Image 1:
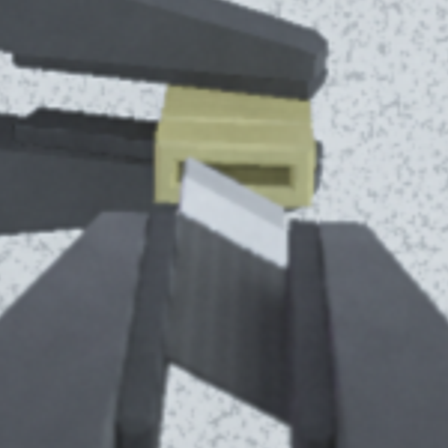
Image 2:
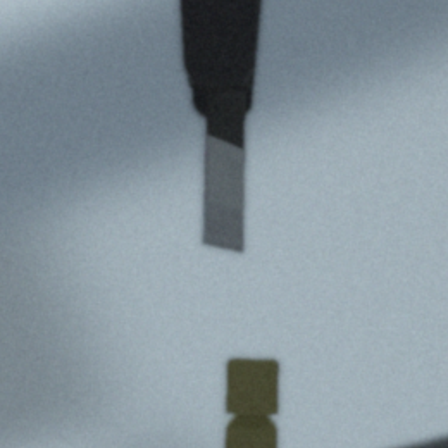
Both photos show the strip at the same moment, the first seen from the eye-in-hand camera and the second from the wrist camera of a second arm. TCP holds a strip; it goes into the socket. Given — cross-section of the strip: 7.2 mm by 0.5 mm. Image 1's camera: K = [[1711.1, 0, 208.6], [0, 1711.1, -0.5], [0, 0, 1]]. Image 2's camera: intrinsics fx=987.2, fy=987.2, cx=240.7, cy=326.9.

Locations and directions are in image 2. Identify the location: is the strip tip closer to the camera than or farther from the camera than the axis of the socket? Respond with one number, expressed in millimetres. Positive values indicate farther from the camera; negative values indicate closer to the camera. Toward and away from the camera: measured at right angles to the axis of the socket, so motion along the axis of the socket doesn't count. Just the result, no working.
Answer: 0

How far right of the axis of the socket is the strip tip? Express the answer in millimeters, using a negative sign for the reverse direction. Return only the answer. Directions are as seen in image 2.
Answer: -3

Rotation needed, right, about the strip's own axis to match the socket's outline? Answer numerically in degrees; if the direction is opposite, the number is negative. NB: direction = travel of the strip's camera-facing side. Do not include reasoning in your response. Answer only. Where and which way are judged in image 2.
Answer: 28

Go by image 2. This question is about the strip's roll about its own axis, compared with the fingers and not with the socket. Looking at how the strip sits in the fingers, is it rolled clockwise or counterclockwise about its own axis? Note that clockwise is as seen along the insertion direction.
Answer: Clockwise
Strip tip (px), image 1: x=234, y=185
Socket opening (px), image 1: x=234, y=175
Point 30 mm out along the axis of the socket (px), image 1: x=227, y=360
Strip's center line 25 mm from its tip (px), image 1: x=227, y=351
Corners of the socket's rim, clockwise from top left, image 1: x=176, y=163, x=292, y=167, x=291, y=188, x=176, y=184
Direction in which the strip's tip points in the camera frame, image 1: [0.03, -0.24, 0.97]
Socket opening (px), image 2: x=252, y=358
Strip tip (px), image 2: x=223, y=249
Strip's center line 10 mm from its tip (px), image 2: x=225, y=143
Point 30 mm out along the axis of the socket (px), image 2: x=259, y=40
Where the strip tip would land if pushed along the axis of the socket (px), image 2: x=221, y=357
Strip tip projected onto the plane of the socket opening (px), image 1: x=236, y=137
